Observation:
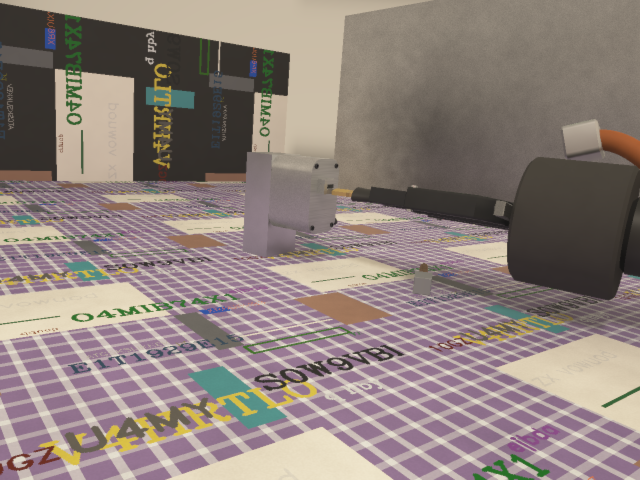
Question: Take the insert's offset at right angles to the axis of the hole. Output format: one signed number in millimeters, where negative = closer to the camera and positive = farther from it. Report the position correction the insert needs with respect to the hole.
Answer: -3.1
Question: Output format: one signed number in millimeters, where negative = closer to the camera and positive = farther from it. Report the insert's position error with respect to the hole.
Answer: 3.1
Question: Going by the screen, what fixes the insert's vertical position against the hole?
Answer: Bring it higher
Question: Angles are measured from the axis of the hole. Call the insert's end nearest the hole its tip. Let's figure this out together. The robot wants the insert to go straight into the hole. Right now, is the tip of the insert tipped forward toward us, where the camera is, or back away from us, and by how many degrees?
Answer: Forward toward us, 10 degrees.
